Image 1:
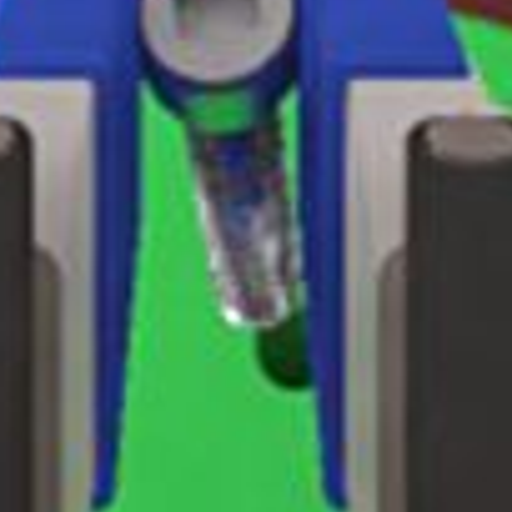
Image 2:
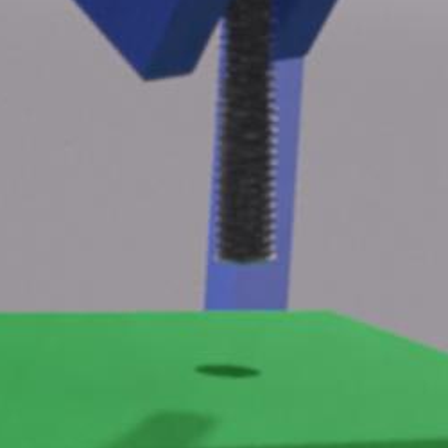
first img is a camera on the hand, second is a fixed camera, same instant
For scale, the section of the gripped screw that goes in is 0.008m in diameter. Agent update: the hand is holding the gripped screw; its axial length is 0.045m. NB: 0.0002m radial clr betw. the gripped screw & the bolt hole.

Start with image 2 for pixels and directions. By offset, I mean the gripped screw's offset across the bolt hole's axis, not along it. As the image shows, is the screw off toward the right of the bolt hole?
Yes
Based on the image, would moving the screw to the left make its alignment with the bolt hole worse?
No
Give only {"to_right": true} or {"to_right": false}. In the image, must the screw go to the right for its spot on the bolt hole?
{"to_right": false}
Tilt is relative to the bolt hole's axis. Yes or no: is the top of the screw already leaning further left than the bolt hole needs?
yes
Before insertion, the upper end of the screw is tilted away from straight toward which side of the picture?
Left
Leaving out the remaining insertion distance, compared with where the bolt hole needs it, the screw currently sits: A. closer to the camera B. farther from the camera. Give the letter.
B
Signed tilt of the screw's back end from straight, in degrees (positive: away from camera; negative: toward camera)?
-3°
